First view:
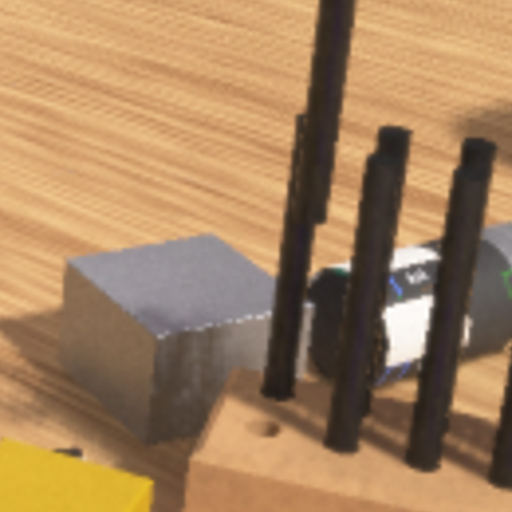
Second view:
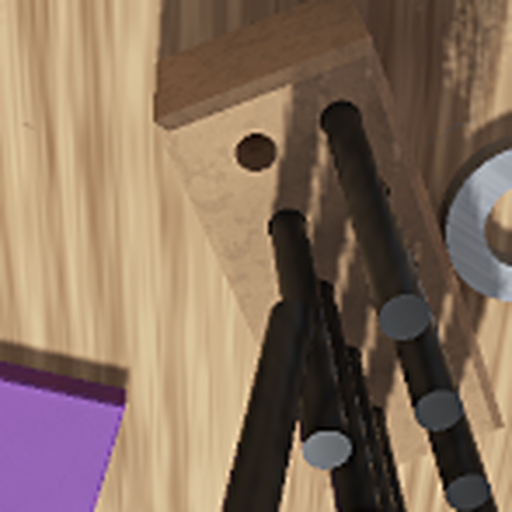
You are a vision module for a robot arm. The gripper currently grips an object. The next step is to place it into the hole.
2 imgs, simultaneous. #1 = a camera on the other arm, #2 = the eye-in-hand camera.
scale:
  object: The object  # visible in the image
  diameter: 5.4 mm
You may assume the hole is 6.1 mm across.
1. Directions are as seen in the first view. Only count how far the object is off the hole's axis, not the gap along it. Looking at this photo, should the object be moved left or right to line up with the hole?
It should be moved left.

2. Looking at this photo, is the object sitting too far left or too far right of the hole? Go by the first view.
It's sitting too far right.

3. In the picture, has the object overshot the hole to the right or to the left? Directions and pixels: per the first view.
It has overshot to the right.

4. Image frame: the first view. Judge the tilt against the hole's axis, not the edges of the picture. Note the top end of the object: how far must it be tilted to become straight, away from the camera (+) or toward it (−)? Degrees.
14°

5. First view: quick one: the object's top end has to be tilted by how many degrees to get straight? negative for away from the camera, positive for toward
-14°

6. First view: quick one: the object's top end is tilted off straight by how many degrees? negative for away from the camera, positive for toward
+14°
